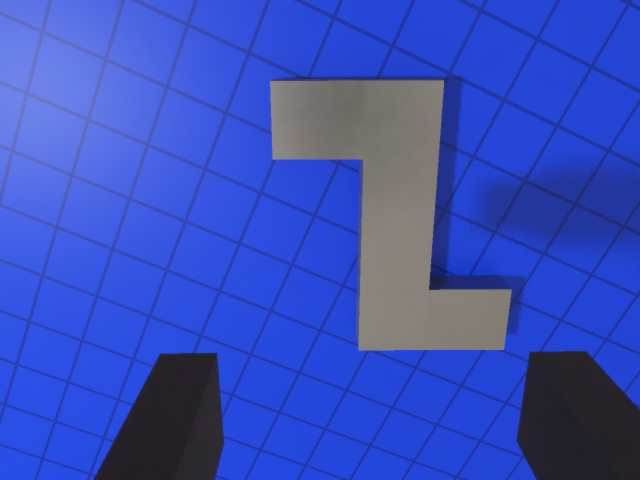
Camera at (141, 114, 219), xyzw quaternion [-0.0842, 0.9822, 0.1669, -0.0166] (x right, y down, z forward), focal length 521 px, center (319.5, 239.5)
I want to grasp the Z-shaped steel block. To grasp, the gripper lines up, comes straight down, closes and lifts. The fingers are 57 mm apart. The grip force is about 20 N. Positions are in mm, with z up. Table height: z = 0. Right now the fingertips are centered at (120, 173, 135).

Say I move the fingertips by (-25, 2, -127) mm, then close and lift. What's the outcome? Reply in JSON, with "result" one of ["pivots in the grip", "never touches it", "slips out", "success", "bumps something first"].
{"result": "success"}

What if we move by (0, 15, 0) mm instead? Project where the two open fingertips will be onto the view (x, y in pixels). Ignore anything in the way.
(211, 457) and (494, 456)

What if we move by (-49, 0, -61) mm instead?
(415, 295) and (600, 294)
